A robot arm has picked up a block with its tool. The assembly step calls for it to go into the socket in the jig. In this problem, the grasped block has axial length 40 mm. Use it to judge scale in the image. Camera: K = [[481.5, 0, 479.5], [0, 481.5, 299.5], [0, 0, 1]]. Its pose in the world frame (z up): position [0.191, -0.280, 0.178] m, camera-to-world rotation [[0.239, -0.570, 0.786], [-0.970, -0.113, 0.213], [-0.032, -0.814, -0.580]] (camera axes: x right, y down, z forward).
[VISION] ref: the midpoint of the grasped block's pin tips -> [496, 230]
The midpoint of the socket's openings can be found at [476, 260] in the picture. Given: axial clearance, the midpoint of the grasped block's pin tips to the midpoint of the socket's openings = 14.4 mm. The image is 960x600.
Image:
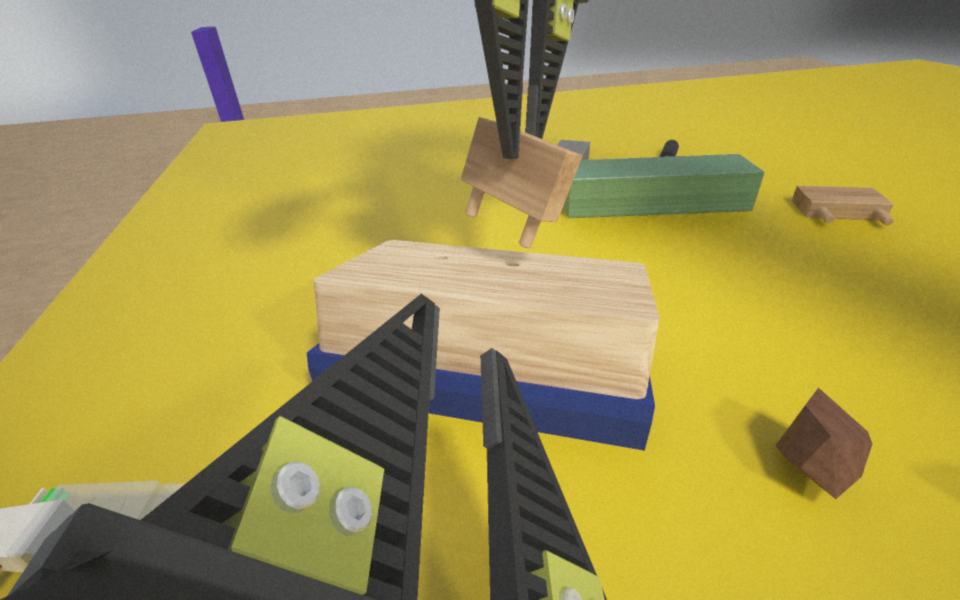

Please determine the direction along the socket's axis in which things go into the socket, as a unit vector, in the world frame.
[-0.27, 0.00, -0.96]

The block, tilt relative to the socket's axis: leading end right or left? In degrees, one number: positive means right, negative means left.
-15

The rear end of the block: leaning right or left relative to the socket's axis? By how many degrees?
Right, 15°

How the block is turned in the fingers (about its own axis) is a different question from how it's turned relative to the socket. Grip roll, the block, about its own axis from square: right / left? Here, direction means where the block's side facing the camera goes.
Left

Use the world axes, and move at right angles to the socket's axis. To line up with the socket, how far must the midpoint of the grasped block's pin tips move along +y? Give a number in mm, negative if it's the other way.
8.4

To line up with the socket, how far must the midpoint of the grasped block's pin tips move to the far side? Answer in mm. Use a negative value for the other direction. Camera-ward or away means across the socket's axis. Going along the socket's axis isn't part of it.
2.4

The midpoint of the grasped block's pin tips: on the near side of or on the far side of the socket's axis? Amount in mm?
Near side, 2.4 mm

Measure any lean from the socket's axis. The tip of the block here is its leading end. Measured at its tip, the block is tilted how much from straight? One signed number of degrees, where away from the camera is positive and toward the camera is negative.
+4°

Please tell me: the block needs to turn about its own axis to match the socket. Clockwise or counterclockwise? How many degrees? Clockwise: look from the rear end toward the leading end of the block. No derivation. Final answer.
Counterclockwise, 30°

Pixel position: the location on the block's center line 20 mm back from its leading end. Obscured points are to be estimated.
[511, 184]

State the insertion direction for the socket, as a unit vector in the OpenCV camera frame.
[-0.03, 0.94, 0.34]

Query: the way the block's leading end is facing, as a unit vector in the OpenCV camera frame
[-0.30, 0.87, 0.39]

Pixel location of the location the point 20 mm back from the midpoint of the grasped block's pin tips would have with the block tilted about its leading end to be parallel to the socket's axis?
[498, 181]
